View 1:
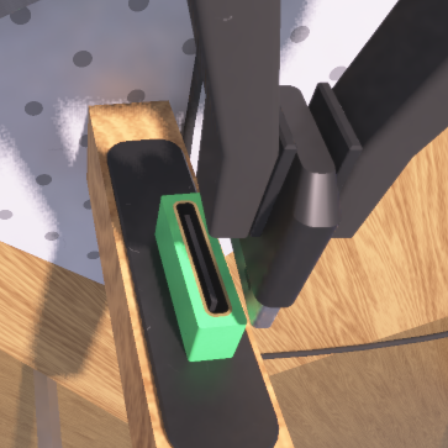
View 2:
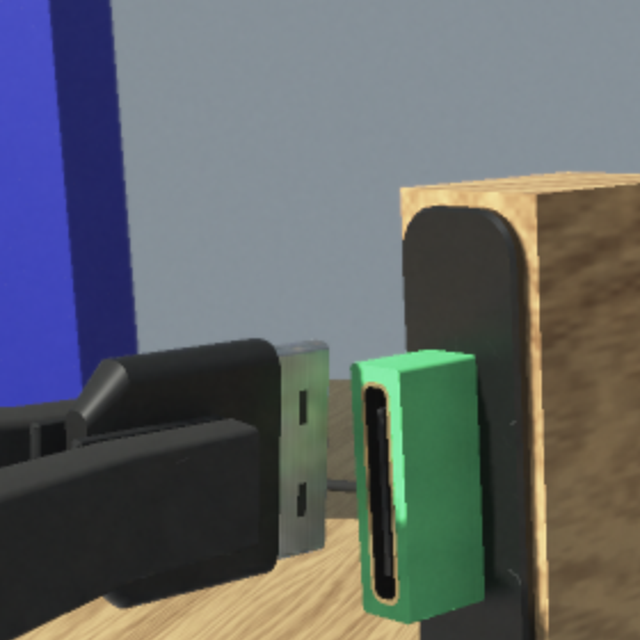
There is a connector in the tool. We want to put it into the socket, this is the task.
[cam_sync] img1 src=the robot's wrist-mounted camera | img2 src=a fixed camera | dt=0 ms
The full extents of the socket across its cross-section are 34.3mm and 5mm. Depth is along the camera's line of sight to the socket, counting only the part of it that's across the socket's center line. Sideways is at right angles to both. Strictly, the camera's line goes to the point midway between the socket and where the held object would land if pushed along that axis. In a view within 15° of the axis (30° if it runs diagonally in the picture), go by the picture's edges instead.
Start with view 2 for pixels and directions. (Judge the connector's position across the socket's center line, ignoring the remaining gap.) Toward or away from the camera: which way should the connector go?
Toward the camera
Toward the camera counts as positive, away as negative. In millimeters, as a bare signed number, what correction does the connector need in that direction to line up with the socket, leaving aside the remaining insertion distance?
5
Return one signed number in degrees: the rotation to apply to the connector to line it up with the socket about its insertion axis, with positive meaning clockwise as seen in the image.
-5.8
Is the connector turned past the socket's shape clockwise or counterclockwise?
clockwise
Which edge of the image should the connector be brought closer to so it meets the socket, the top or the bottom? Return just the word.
bottom
